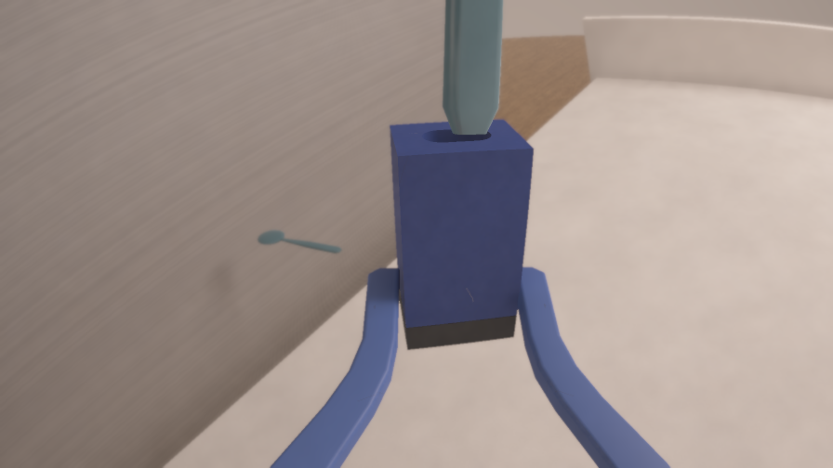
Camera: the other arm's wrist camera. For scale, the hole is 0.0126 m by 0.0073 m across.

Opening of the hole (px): (456, 135)
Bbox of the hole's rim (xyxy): [422, 128, 491, 142]
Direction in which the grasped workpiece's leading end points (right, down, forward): [-0.02, 0.93, 0.36]
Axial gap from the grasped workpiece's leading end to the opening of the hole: 4.8 mm
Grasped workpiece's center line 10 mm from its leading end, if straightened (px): (470, 67)
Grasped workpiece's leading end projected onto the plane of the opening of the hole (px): (469, 163)
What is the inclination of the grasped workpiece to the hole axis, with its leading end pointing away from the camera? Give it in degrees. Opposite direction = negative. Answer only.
-9
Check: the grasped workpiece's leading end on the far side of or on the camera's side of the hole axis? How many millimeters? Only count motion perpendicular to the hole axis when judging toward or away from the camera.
Camera's side, 13.8 mm
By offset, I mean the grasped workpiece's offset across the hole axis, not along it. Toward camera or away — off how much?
13.8 mm toward the camera.
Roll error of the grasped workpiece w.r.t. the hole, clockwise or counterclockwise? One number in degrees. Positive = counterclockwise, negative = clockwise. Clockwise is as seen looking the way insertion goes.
13
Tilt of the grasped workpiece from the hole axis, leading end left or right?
Left
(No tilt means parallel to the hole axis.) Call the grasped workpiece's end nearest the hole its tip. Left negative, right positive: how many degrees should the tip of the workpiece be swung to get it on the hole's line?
2°
